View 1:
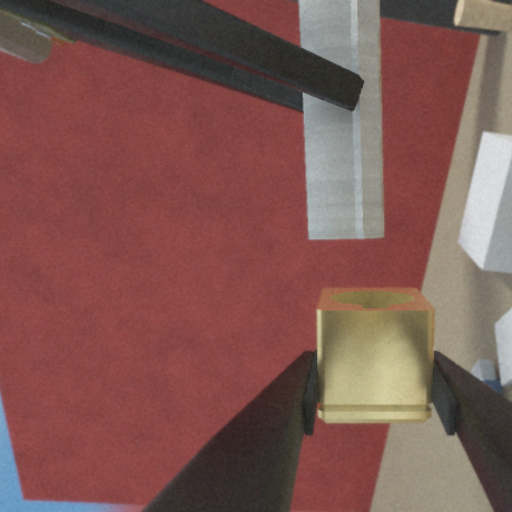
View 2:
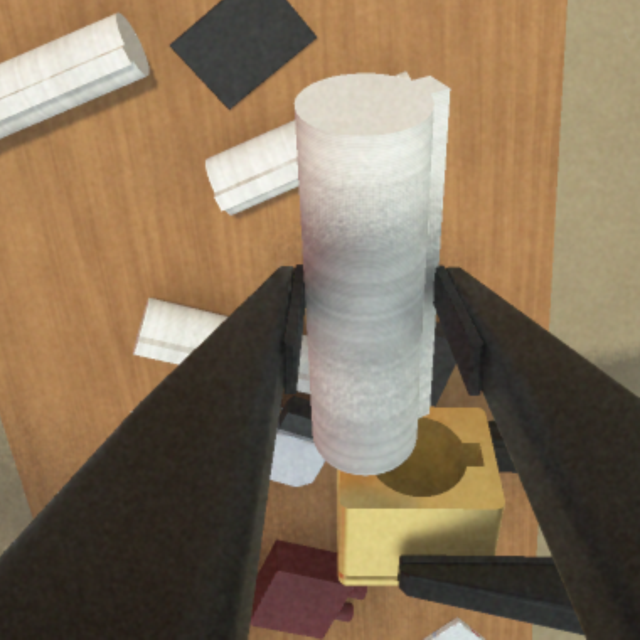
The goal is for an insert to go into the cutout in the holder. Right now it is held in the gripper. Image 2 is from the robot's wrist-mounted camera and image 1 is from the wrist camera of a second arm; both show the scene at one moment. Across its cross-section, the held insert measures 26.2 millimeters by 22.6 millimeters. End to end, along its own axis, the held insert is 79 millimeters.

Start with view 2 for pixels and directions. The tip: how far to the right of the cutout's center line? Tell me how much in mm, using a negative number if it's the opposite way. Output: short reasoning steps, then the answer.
Tip at (364,430), cutout at (417,454)
Gap along the axis ≈ 16.0 mm
Pushed straight in, it lands at (362,480)
Its miss has a component of 52.6 px left
Scale that way ≈ 4.34 px/mm
Offset = 52.6 / 4.34 = 12.1 mm
=> -12.1
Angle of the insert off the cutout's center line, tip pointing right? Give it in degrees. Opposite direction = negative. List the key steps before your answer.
Tip at (364,430)
50 mm back along its center line: (364,246)
If it were straight, that would be at (372,241)
The difference has a component of 7.3 px left
At about 5.46 px/mm, that's 7.3 / 5.46 = 1.3 mm
Its rear end leans asin(1.3 / 50) = 1° that way, so its tip points right
=> 1
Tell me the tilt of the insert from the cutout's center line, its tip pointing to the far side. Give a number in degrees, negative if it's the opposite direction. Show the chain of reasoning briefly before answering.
Tip at (364,430)
50 mm back along its center line: (364,246)
If it were straight, that would be at (372,241)
The difference has a component of 5.5 px to the near side
At about 3.14 px/mm, that's 5.5 / 3.14 = 1.8 mm
Its rear end leans asin(1.8 / 50) = 2° that way, so its tip points to the far side
=> 2
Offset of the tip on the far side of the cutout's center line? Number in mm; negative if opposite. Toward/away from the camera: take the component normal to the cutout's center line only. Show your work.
View 2: tip at (364,430), cutout at (417,454)
View 1: tip at (346,237), cutout at (372,297)
Let g be the gap along the axis, d the offset away from view 2's camera, and s the offset to the right in view 2
s ≈ -12.1 mm
In view 2 it looks 3.3 mm out along the axis: 0.65 g + 0.76 d + 0.04 s = 3.3
In view 1 it looks 17.9 mm out along the axis: 0.99 g - 0.01 d - 0.17 s = 17.9
Solving: g = 15.9 mm, d = -8.6 mm
=> -8.6
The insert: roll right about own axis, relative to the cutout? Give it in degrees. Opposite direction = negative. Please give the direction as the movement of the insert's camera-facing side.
29
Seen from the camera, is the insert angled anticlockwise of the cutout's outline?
Yes
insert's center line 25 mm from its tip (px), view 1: (343,152)
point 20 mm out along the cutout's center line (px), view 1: (373,225)
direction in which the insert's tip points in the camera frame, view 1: [0.03, 0.99, 0.15]
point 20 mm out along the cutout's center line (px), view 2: (422,393)
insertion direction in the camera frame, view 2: [-0.01, 0.86, 0.51]
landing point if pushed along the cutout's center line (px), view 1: (346,290)
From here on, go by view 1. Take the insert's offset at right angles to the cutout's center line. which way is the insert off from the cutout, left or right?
left
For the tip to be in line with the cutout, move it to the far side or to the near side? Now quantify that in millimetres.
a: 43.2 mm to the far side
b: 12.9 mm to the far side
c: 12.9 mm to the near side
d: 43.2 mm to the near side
c
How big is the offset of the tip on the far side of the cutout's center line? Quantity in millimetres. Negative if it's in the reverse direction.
12.9
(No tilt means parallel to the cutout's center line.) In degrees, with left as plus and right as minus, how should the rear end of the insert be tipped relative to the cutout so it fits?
-2°
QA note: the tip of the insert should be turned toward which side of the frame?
Left
